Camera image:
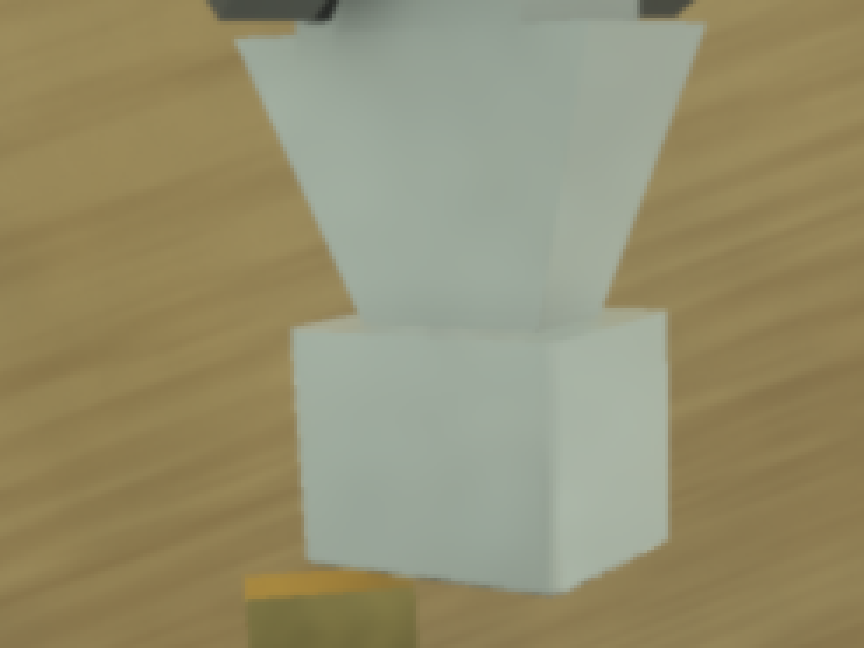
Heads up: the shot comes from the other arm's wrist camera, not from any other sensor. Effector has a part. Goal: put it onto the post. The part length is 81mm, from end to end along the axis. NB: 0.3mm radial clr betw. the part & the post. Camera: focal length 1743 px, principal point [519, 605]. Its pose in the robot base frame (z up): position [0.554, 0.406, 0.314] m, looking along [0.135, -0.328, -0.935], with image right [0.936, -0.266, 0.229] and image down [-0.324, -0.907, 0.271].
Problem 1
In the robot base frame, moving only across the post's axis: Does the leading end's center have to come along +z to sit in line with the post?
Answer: No
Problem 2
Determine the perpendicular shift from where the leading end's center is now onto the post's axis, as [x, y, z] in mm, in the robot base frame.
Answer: [-10.7, 2.5, -4.9]
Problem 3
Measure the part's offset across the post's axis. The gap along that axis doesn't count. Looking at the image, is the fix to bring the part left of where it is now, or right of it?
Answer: The fix is to bring it left.
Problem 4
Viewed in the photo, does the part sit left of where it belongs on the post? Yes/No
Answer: No
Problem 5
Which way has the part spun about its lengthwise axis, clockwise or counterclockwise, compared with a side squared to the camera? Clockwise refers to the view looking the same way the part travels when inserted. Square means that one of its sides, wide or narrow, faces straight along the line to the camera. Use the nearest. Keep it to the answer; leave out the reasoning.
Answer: Clockwise
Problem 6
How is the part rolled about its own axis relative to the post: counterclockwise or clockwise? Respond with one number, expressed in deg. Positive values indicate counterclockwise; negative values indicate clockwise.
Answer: -41
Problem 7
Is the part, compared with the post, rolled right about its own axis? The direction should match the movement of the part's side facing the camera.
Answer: No
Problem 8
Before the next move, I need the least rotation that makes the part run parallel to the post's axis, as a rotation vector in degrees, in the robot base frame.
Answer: [-3, 1, -1]
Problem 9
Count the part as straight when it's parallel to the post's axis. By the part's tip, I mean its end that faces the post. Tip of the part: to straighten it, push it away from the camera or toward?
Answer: Toward
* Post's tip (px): [327, 581]
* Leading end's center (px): [489, 551]
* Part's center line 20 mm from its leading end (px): [478, 262]
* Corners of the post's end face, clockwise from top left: [243, 576], [403, 565], [415, 587], [245, 599]
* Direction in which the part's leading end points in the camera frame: [0.03, 0.96, 0.29]
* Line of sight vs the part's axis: 75°
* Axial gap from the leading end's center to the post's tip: 2 mm
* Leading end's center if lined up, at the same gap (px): [325, 550]
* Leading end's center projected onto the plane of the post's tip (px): [490, 583]
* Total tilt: 3°
